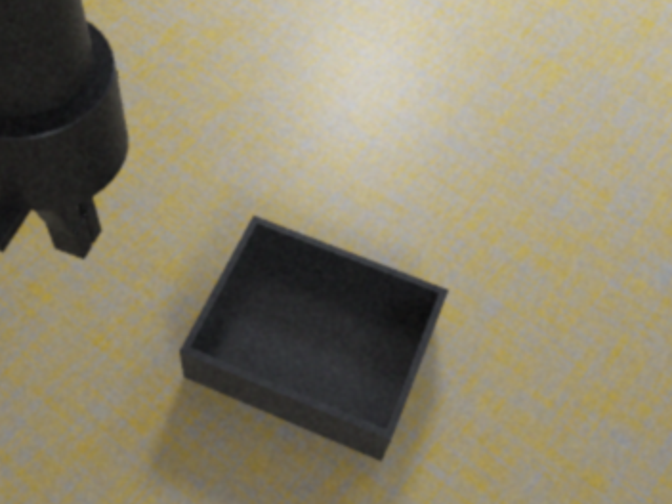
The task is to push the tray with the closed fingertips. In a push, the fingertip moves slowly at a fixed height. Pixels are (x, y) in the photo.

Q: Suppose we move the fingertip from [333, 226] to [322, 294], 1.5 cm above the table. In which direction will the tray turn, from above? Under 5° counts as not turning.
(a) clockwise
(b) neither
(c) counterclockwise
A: b
